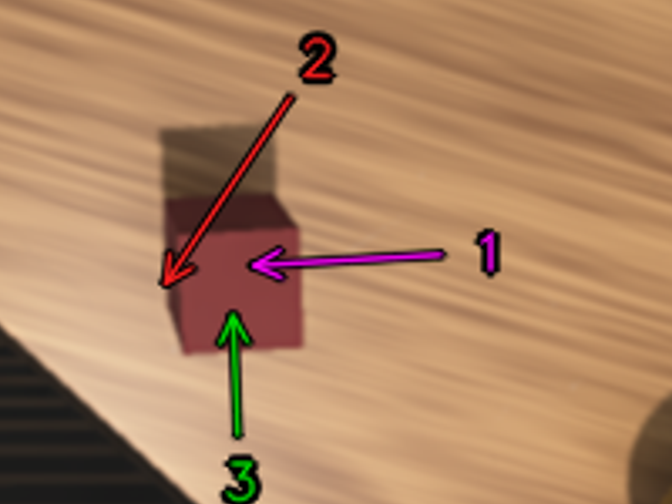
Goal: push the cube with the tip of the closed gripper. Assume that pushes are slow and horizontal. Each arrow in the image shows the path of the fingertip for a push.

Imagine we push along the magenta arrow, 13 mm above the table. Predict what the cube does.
It slides along with almost no turn.
